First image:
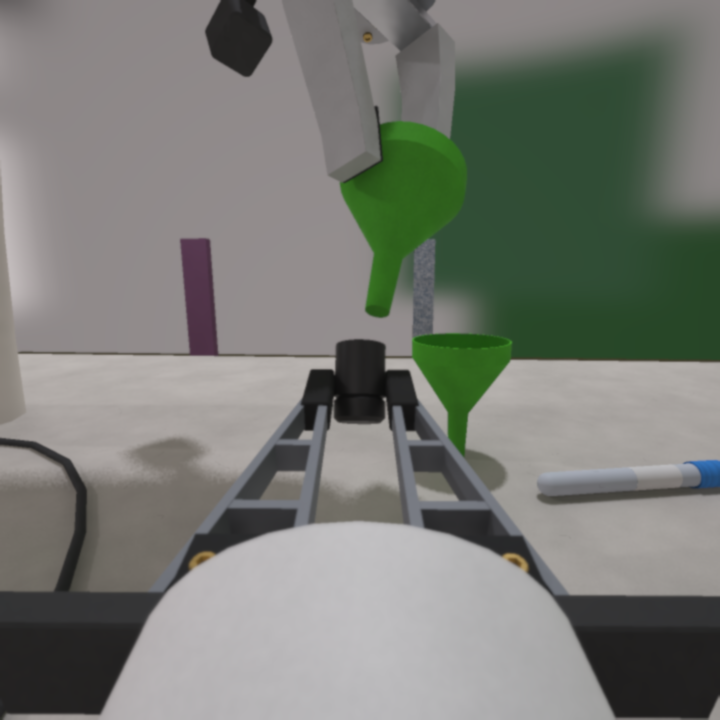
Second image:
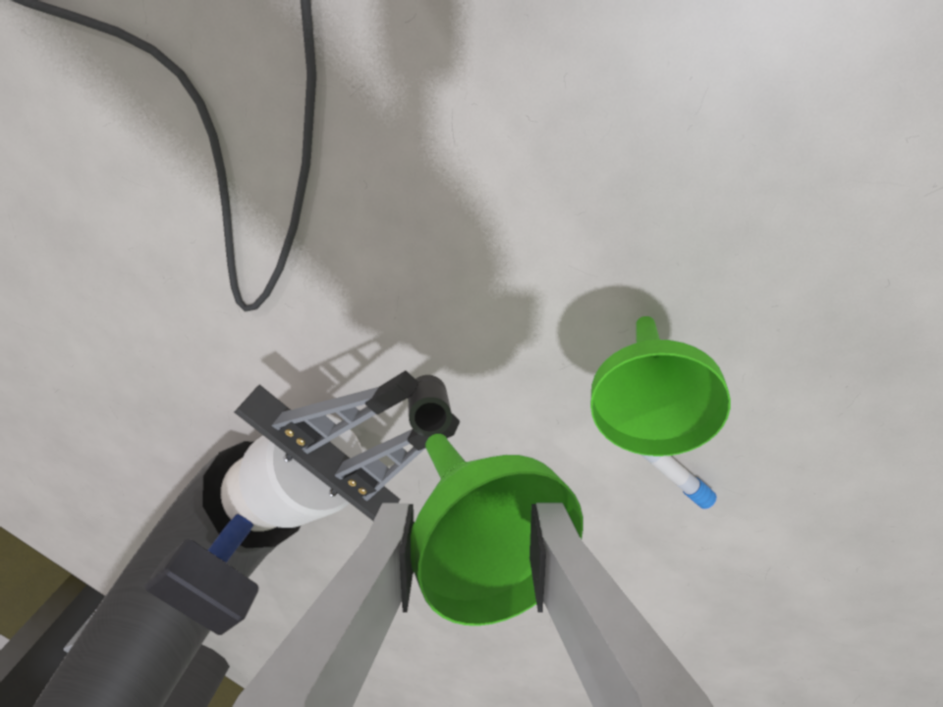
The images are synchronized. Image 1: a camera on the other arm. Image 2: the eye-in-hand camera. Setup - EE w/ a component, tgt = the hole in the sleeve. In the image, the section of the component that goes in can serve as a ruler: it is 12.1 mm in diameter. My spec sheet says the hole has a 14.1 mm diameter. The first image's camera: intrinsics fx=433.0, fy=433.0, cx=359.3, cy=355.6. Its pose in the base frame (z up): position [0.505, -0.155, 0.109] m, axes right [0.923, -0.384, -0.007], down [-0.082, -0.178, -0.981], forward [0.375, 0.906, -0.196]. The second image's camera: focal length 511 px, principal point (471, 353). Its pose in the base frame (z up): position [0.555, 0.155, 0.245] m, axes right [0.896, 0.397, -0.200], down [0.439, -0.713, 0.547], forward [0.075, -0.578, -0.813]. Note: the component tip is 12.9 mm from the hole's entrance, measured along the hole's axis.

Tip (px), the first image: (377, 311)
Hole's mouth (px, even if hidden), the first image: (360, 345)
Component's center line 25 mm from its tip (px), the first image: (387, 258)
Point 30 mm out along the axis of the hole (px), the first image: (362, 273)
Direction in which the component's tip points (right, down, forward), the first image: [-0.19, 0.91, -0.38]
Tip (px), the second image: (436, 444)
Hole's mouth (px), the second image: (430, 417)
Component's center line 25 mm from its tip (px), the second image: (456, 474)
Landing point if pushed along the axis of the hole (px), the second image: (434, 430)
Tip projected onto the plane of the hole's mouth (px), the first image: (376, 343)
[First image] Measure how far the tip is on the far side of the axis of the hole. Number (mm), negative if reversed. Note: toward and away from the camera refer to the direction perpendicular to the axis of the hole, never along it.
-3
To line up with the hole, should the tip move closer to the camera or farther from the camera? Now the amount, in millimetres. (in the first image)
3 mm farther
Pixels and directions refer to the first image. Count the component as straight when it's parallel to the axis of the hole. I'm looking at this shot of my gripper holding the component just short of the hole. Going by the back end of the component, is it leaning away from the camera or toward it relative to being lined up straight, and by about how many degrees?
Away from the camera, 9.7°
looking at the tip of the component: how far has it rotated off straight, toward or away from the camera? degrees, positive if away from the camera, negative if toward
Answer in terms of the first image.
-9.7°
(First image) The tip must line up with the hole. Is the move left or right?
Left
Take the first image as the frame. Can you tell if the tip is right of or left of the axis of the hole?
Right
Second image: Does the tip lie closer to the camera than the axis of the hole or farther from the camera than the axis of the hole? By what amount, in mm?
7 mm farther
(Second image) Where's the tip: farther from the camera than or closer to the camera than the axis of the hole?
Farther
